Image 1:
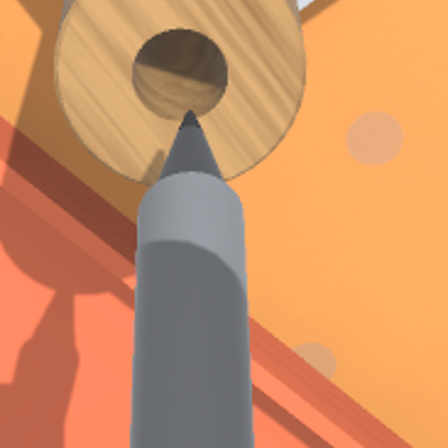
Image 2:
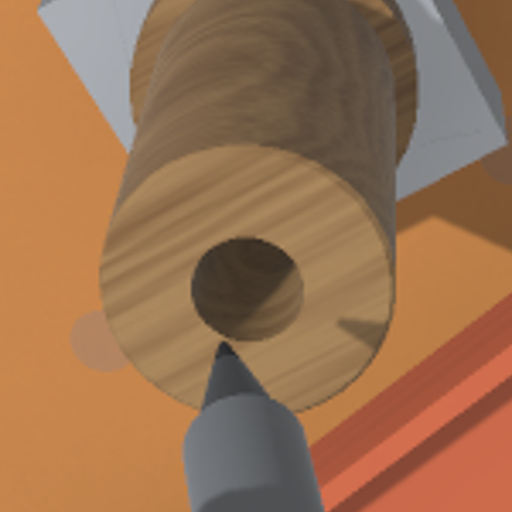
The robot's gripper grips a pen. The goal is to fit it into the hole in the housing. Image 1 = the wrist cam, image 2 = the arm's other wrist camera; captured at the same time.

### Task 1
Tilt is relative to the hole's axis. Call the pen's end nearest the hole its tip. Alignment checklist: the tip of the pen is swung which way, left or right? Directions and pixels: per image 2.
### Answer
left

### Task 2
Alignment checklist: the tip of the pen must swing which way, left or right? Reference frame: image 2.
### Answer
right

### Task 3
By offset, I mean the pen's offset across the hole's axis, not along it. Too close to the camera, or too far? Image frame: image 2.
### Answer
Too close.

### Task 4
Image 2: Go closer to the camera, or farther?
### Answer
Farther.
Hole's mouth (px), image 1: [180, 75]
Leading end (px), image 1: [190, 114]
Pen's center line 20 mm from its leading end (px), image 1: [191, 273]
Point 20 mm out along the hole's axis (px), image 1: [178, 178]
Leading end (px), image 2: [223, 346]
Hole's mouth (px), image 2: [247, 290]
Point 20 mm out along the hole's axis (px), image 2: [228, 429]
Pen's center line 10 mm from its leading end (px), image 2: [239, 421]
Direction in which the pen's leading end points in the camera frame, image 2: [-0.14, -0.58, 0.80]
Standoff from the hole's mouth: 10.7 mm
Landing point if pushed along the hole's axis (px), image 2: [234, 277]
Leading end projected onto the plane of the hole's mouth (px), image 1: [190, 63]

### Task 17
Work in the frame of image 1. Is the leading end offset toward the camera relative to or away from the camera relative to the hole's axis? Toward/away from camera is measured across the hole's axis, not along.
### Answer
Toward

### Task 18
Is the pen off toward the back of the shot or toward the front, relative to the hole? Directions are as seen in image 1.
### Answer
Toward the front
